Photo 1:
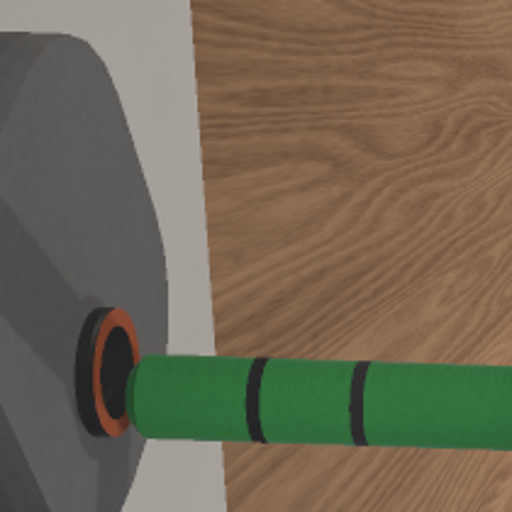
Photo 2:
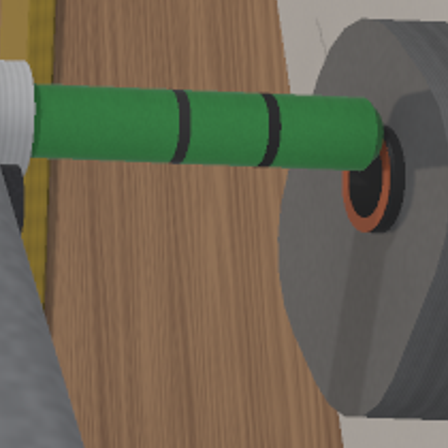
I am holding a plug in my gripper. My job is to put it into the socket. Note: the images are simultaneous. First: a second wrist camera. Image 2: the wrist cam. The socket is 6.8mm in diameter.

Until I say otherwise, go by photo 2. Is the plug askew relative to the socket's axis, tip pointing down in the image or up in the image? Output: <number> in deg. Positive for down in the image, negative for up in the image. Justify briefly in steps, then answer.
Tip at (371, 134)
20 mm back along its center line: (138, 125)
If it were straight, that would be at (138, 125)
The difference has a component of 0.2 px up in the image
At about 11.7 px/mm, that's 0.2 / 11.7 = 0.0 mm
Its tail end leans asin(0.0 / 20) = 0° that way
=> 0
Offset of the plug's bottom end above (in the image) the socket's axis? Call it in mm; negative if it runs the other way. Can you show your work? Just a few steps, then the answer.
Tip at (371, 134), socket at (365, 178)
Gap along the axis ≈ 0.2 mm
Pushed straight in, it lands at (373, 134)
Its miss has a component of 44.1 px up in the image
Scale that way ≈ 11.64 px/mm
Offset = 44.1 / 11.64 = 3.8 mm
=> 3.8
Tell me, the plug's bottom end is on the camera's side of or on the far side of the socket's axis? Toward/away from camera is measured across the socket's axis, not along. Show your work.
Photo 2: tip at (371, 134), socket at (365, 178)
Photo 1: tip at (136, 396), socket at (117, 372)
Let g be the gap along the axis, d the offset away from photo 2's camera, and s the offset downward in photo 2
s ≈ -3.8 mm
In photo 2 it looks -0.4 mm out along the axis: 0.91 g + 0.41 d + 0.01 s = -0.4
In photo 1 it looks 1.7 mm across the axis (down is positive): -0.99 d - 0.12 s = 1.7
Solving: g = 0.2 mm, d = -1.3 mm
=> camera's side
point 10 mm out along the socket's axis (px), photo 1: (256, 377)
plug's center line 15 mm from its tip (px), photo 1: (338, 402)
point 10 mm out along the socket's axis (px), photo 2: (250, 173)
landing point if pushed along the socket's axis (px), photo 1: (133, 395)
